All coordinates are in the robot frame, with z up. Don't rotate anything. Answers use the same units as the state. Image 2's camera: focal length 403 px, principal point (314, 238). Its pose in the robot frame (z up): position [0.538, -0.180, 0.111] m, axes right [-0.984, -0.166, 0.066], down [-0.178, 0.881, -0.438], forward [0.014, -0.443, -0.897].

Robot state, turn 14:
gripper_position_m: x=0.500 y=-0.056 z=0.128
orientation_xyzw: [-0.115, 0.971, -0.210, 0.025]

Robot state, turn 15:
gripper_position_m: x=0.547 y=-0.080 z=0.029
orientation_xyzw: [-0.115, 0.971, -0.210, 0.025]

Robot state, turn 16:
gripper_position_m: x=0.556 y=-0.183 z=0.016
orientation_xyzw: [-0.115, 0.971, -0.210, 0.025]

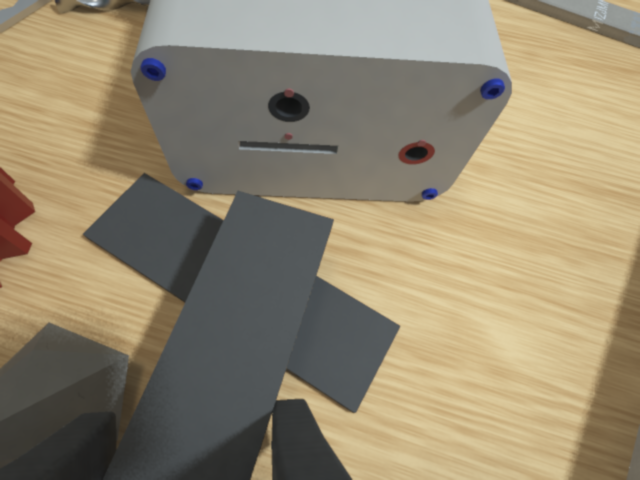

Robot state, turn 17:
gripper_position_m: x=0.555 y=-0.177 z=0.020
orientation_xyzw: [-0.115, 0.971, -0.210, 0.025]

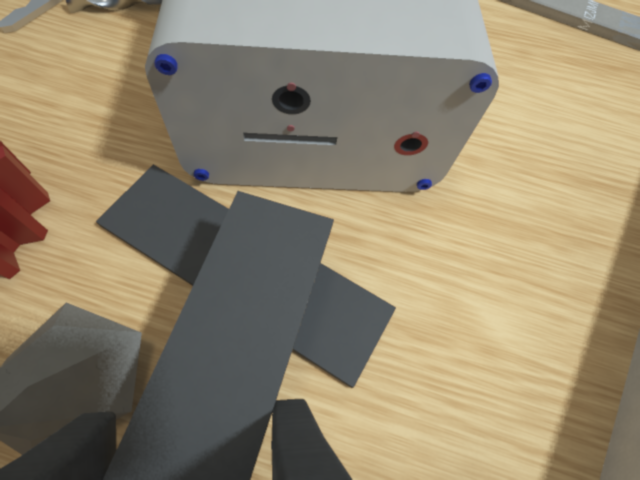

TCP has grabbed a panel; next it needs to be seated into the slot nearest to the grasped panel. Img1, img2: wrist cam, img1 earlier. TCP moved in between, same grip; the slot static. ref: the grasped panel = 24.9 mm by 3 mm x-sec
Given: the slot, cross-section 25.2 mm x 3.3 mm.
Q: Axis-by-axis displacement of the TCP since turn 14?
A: x=0.055 y=-0.121 z=-0.108
